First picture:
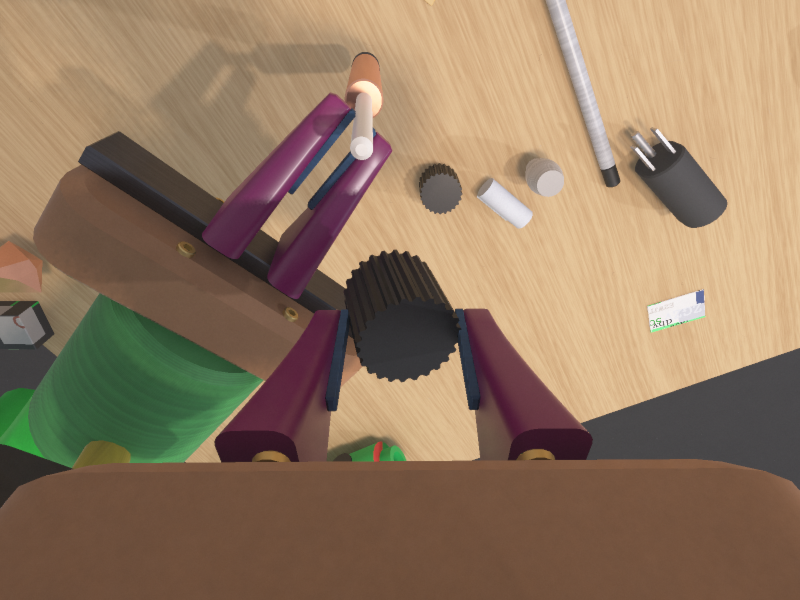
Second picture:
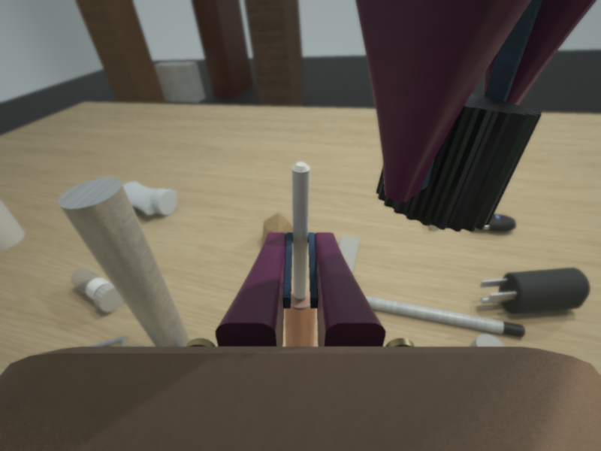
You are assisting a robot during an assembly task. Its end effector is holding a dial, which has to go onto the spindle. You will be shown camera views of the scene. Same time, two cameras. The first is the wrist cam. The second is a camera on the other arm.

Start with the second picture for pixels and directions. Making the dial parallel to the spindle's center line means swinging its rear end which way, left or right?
Left
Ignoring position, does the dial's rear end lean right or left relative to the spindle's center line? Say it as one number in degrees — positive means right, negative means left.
5
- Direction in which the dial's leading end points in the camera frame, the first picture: [-0.23, -0.55, 0.80]
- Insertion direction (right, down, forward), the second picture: [0.00, 0.79, 0.61]
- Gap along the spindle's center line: 2.3 mm
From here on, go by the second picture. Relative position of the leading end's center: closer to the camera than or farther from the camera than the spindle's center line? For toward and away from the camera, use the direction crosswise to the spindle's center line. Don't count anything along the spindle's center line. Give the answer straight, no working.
Closer
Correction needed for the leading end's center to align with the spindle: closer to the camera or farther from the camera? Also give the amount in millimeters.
17.0 mm farther
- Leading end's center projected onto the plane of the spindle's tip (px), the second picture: (428, 211)
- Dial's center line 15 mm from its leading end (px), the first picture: (402, 323)
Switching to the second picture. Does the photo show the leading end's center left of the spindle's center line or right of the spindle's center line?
Right
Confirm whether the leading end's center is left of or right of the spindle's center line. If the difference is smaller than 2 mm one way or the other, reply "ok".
Right
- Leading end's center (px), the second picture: (430, 202)
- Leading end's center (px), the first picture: (389, 290)
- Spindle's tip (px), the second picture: (300, 164)
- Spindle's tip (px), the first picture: (361, 150)
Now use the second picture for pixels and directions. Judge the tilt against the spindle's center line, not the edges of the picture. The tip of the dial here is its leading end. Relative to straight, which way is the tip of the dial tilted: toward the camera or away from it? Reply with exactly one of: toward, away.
toward
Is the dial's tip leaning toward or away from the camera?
It's leaning toward the camera.
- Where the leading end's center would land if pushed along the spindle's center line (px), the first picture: (389, 286)
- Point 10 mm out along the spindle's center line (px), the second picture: (301, 130)
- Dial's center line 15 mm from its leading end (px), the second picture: (454, 137)
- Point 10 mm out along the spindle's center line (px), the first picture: (360, 163)
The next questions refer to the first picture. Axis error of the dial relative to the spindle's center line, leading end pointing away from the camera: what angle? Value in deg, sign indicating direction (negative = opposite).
0
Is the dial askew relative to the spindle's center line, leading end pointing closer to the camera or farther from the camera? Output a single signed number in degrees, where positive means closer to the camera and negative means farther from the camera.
0
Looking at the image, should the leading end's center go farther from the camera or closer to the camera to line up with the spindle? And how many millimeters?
37.1 mm closer
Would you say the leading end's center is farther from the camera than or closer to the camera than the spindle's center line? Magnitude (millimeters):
37.1 mm farther
